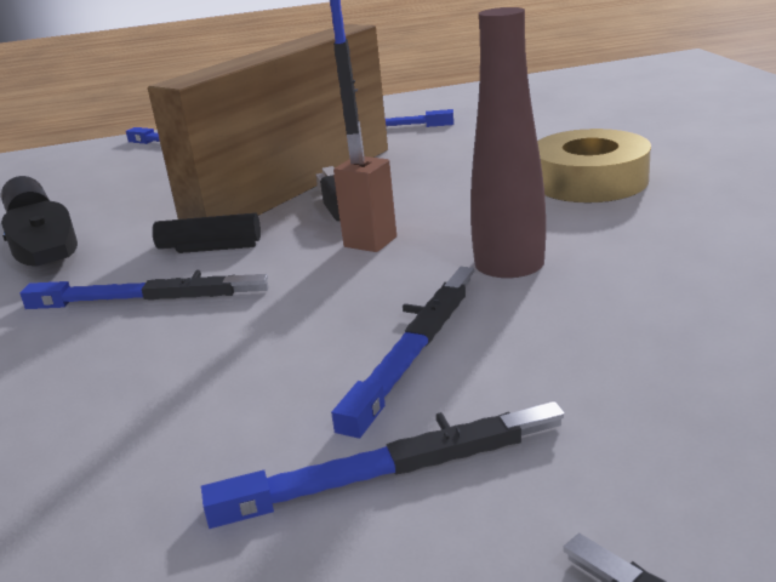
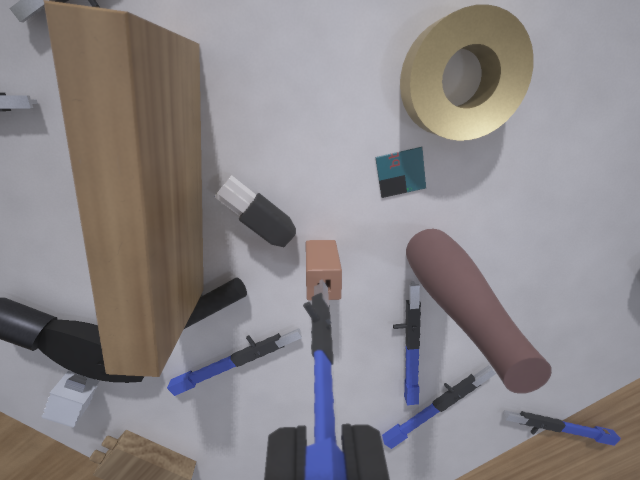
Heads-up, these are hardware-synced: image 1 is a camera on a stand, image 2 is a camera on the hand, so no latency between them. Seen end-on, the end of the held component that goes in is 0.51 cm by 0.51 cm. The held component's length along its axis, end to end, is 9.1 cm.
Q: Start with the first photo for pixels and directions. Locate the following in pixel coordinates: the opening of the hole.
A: [361, 163]

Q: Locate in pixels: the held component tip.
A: [357, 162]

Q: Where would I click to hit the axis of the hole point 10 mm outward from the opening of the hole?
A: [358, 138]

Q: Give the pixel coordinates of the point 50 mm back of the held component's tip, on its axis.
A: [338, 27]

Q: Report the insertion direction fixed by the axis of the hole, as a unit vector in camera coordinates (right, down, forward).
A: [0.10, 0.88, 0.46]

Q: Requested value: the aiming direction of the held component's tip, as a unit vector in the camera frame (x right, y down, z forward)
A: [0.12, 0.89, 0.45]

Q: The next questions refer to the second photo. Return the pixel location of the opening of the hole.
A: [324, 285]

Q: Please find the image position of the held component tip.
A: [320, 285]

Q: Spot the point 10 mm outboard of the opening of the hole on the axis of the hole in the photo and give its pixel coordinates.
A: [325, 298]

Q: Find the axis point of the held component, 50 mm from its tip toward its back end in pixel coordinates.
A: [323, 371]

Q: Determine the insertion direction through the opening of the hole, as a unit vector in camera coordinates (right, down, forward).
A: [-0.03, -0.39, 0.92]

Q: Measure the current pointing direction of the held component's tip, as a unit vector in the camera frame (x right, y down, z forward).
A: [-0.01, -0.39, 0.92]

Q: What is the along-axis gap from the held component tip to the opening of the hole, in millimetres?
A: 0.2 mm

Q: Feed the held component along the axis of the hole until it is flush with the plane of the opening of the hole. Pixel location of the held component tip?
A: [320, 285]

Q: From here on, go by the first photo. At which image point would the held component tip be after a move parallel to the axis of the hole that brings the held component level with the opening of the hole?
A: [357, 163]

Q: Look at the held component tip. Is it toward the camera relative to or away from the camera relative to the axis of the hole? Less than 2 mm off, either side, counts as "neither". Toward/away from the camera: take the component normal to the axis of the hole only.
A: neither

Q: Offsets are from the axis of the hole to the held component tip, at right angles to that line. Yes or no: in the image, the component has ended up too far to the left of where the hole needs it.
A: Yes

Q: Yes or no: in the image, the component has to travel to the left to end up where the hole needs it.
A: No

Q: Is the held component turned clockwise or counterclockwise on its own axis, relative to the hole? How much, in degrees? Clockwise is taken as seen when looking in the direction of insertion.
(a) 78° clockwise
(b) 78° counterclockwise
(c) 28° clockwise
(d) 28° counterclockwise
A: d

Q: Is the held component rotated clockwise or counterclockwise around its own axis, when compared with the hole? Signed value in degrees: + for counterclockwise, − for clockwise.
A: 28

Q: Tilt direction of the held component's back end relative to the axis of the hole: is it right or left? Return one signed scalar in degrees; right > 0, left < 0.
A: -1
